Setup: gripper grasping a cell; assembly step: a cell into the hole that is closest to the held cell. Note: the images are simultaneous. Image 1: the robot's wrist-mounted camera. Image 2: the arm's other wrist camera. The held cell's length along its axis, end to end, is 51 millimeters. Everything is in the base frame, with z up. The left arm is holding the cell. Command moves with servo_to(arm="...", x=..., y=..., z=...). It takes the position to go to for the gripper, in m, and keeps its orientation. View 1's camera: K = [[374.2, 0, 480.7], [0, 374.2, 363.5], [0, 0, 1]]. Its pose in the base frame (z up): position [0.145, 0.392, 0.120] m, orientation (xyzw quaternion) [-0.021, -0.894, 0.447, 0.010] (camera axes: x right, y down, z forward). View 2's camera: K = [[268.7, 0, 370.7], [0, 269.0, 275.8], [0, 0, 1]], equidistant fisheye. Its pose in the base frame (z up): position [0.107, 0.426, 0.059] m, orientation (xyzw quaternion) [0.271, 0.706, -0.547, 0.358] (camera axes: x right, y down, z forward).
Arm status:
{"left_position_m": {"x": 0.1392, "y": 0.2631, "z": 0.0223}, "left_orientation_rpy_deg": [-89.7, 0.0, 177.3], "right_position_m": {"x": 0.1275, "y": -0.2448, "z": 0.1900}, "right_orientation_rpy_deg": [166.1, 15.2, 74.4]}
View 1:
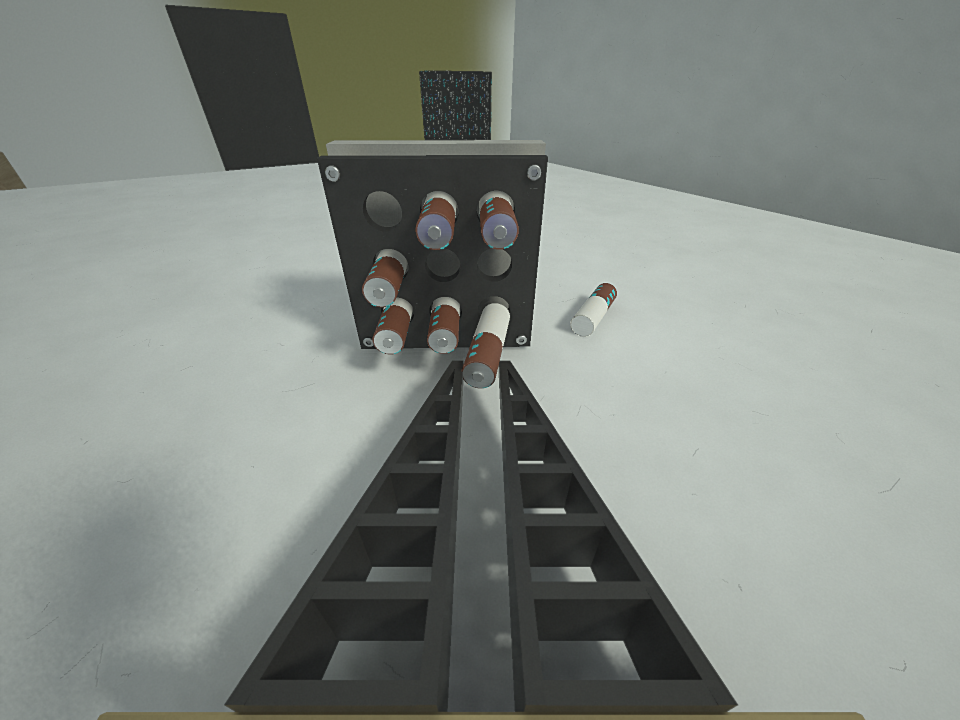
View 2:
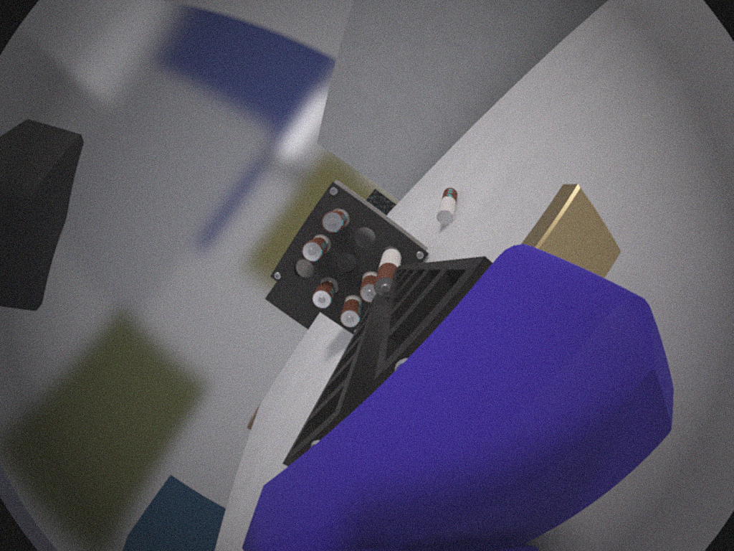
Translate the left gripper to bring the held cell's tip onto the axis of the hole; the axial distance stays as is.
servo_to(arm="left", x=0.1403, y=0.2631, z=0.0229)
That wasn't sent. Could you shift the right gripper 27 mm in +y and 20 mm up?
servo_to(arm="right", x=0.1275, y=-0.2178, z=0.2100)
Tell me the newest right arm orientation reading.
[166.1, 15.2, 74.4]
